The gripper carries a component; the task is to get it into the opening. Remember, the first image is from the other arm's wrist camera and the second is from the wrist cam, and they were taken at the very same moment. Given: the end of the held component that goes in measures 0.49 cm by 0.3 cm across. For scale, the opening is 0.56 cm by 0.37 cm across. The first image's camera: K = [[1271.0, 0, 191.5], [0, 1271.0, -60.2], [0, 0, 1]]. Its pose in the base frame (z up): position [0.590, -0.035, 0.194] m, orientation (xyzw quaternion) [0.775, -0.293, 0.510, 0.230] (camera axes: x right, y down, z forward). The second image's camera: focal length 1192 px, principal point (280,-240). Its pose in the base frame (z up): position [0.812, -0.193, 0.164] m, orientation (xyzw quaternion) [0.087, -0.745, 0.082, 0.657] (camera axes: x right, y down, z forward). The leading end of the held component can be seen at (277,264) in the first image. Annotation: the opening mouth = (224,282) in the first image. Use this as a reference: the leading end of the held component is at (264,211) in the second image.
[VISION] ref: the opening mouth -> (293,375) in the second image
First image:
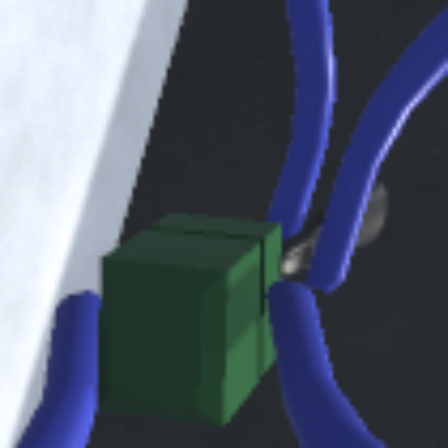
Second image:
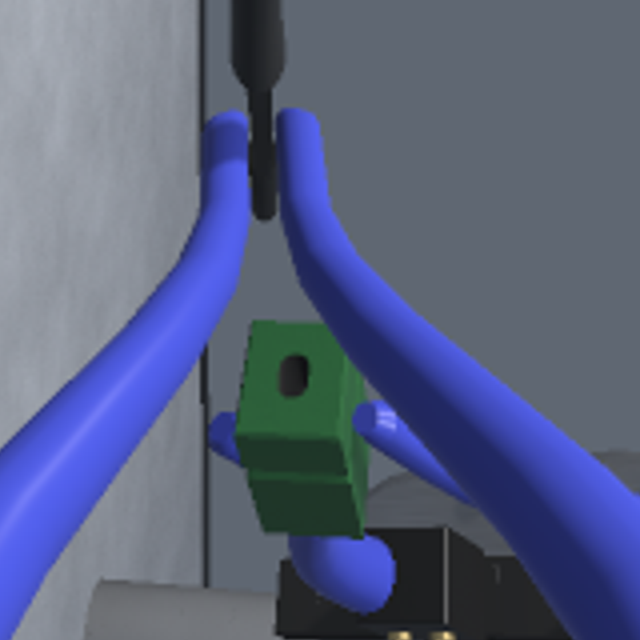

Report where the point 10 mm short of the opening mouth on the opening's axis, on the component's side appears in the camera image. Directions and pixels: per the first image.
(247,261)

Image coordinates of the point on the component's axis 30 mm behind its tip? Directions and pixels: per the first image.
(348,221)

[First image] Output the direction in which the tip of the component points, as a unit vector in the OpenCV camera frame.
[-0.42, -0.02, -0.91]

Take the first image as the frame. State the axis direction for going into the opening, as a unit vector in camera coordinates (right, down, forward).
[-0.29, -0.01, -0.96]

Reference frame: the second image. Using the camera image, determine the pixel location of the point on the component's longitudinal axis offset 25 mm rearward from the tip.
(257,48)

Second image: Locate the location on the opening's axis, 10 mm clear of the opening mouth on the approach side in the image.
(280,325)

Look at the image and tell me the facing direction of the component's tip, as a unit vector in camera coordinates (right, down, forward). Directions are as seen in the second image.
[0.02, 0.85, 0.53]

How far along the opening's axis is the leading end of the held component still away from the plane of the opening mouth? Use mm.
25.1 mm

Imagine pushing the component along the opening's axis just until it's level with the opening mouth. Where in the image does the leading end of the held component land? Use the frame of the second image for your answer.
(298,345)

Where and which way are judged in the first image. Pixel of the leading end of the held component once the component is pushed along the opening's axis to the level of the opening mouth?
(224,317)

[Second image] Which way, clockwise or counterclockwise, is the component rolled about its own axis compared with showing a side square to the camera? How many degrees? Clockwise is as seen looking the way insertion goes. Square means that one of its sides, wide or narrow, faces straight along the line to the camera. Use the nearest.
0°

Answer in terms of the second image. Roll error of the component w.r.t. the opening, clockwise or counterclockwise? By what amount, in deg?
counterclockwise, 10°

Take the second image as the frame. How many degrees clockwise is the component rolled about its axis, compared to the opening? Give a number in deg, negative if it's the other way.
-10

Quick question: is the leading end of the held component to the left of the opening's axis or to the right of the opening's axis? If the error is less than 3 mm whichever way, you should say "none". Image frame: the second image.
none

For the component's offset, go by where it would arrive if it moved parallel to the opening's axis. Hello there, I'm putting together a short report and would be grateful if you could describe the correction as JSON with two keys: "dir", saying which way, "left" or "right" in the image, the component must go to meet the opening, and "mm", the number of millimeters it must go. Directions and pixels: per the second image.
{"dir": "left", "mm": 1.4}

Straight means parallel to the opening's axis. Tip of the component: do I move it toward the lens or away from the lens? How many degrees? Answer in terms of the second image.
Toward the lens, 2°

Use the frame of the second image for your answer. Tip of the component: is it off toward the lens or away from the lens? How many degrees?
Away from the lens, 2°

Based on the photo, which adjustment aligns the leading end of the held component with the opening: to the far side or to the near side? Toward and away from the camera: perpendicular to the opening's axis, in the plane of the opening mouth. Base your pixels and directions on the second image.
near side

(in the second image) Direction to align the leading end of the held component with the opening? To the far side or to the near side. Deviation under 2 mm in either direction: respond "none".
near side

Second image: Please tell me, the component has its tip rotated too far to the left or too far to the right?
Too far to the left.

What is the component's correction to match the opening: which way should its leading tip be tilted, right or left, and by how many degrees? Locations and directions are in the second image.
Right, 7 degrees
